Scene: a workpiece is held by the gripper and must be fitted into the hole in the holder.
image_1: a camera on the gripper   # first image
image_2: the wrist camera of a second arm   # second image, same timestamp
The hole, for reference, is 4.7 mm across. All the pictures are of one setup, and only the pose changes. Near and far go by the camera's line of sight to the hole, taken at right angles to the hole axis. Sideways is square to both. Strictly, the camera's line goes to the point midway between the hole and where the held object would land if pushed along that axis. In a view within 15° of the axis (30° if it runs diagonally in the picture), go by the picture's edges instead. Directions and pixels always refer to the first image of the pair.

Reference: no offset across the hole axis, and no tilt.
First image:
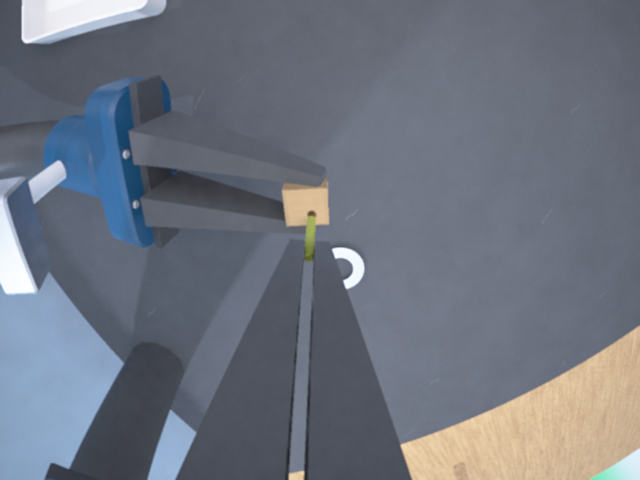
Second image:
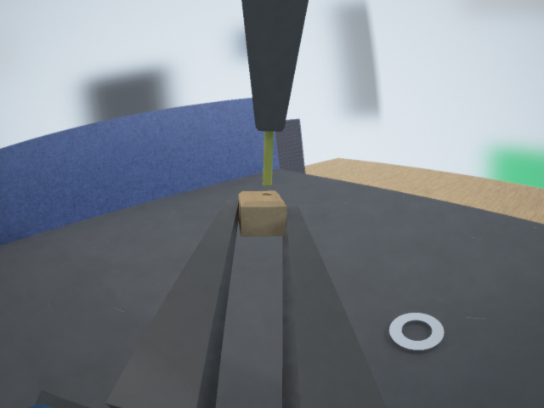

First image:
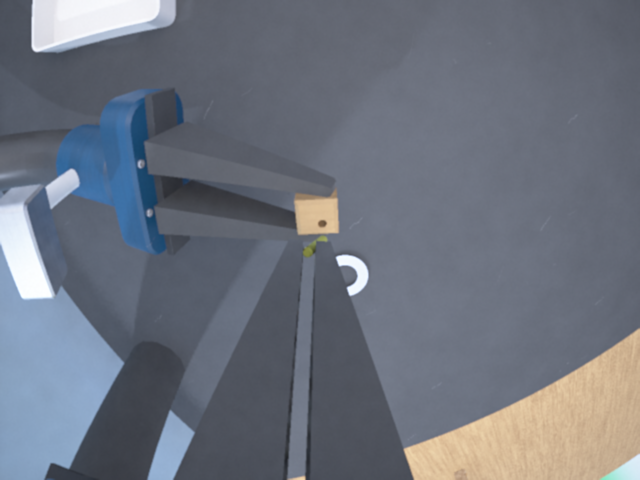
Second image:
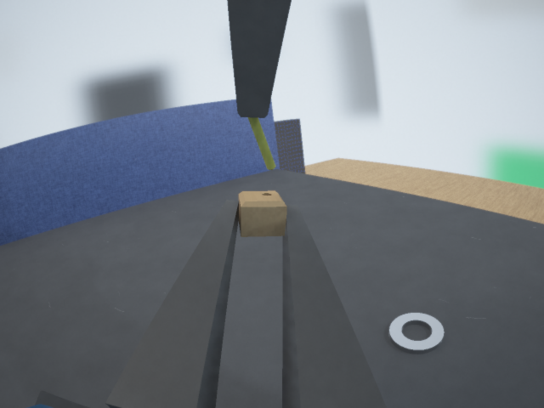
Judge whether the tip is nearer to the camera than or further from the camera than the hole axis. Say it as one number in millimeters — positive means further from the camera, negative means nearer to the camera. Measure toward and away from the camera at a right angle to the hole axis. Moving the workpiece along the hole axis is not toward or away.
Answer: 1.9

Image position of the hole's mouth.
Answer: (322, 223)

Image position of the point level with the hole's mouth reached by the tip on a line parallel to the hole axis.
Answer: (323, 227)

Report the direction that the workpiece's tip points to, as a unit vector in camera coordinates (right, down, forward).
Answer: [0.21, -0.17, 0.96]

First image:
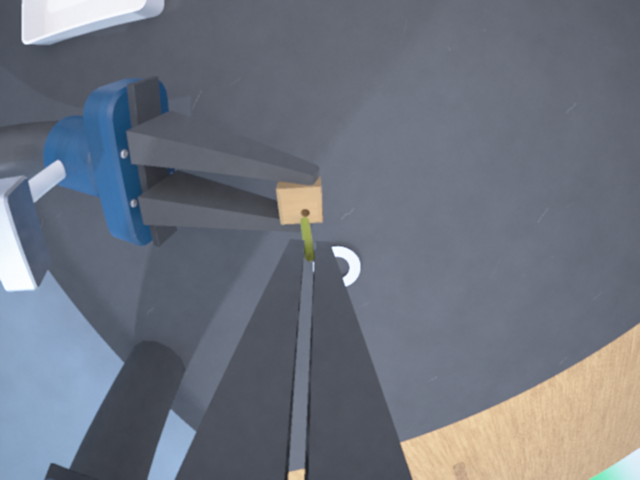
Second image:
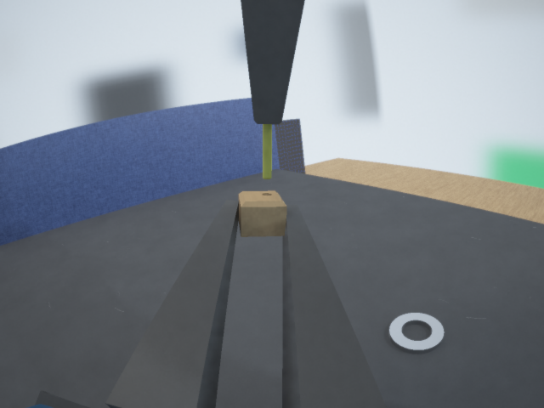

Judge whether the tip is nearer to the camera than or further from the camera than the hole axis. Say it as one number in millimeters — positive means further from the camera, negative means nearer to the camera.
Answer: -0.1

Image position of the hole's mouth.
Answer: (305, 213)

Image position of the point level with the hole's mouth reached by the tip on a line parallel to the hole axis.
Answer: (305, 212)

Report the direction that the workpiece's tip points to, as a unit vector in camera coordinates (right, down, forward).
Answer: [-0.10, -0.53, 0.84]

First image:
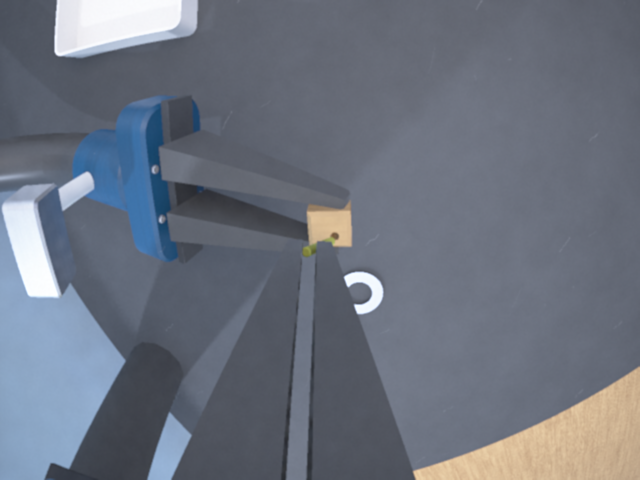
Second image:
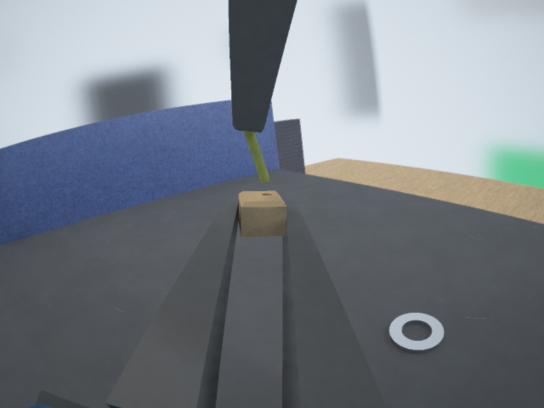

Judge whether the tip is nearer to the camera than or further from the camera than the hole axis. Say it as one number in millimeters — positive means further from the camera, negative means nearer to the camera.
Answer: -0.8

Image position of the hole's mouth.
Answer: (334, 236)

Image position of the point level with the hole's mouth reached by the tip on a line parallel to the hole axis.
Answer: (332, 234)

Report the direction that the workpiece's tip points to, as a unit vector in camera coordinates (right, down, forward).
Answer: [0.36, -0.14, 0.92]

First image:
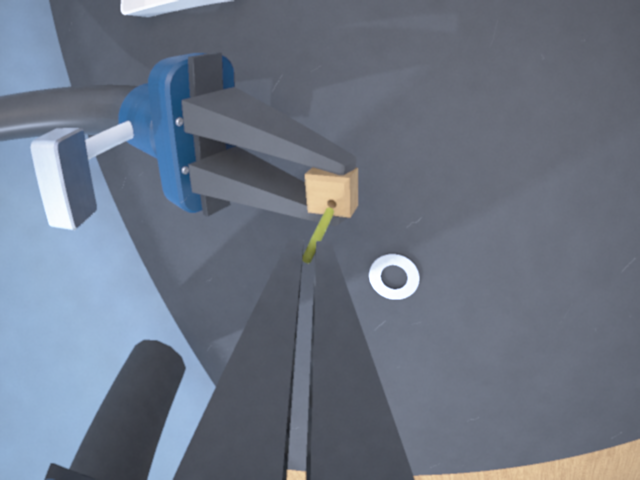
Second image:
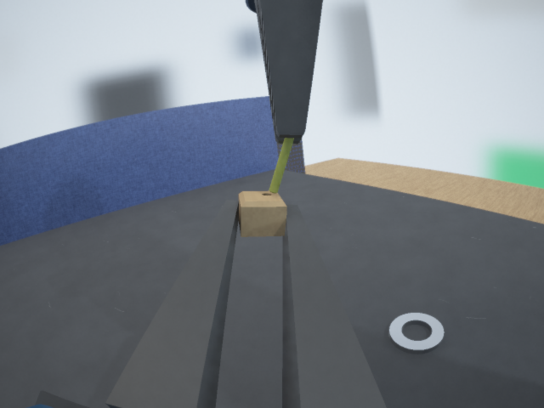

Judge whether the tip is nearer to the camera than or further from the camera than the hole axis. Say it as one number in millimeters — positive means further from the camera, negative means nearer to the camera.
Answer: 2.5

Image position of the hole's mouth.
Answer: (331, 204)

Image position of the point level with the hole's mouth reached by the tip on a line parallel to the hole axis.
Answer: (331, 209)

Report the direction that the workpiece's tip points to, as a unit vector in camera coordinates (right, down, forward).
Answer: [0.33, -0.70, 0.63]

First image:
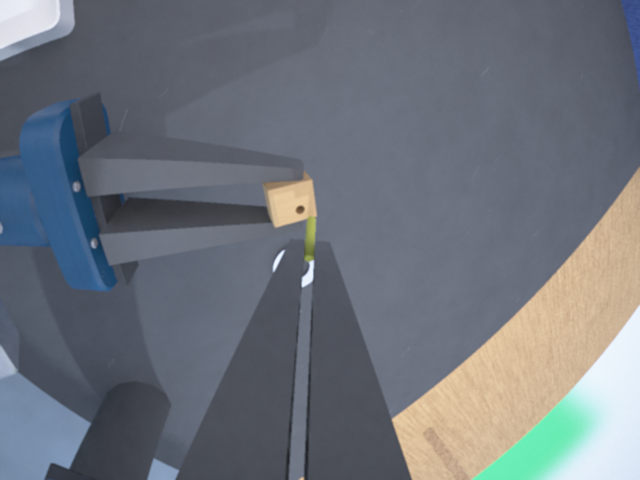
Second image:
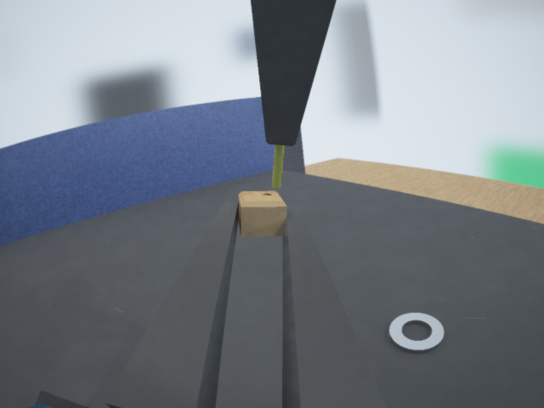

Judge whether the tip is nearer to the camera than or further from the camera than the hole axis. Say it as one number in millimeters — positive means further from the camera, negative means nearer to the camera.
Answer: 6.3

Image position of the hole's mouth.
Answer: (300, 209)

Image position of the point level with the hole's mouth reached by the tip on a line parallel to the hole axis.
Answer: (309, 216)

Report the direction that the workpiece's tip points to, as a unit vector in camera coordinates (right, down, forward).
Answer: [0.01, -0.55, 0.83]
